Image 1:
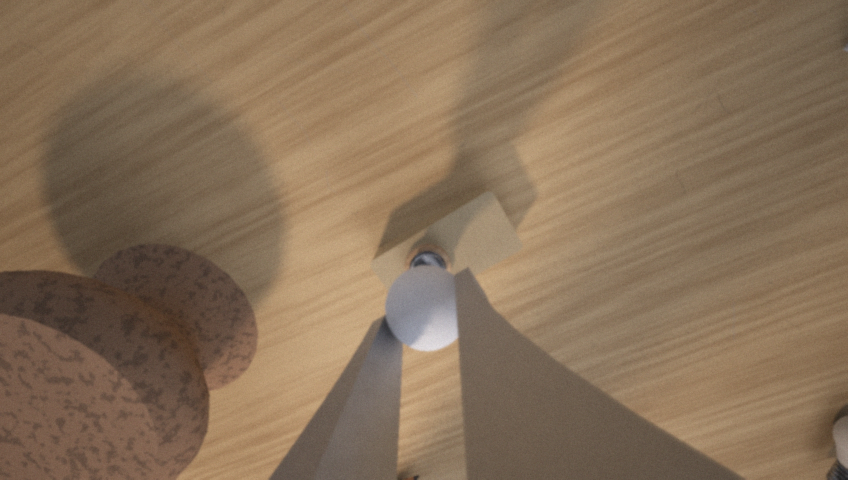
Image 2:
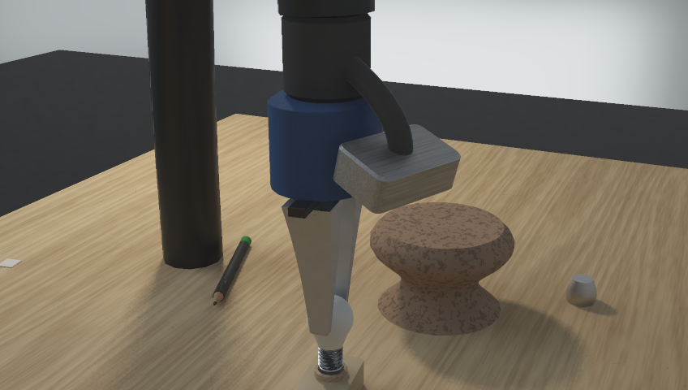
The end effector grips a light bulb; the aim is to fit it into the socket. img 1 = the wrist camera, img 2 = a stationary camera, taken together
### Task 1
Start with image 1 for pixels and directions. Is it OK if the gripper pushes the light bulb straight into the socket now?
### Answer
Yes. It's lined up and straight, so push it straight in.
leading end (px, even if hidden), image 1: (428, 269)
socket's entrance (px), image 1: (427, 268)
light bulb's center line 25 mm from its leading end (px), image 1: (427, 293)
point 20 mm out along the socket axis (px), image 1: (427, 286)
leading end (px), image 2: (330, 366)
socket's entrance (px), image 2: (330, 367)
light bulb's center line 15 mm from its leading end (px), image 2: (330, 346)
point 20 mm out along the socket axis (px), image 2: (330, 341)
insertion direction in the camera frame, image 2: [0.00, 0.94, 0.35]
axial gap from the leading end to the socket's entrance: 1.6 mm
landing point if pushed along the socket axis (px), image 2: (330, 368)
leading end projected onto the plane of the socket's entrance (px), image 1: (428, 268)
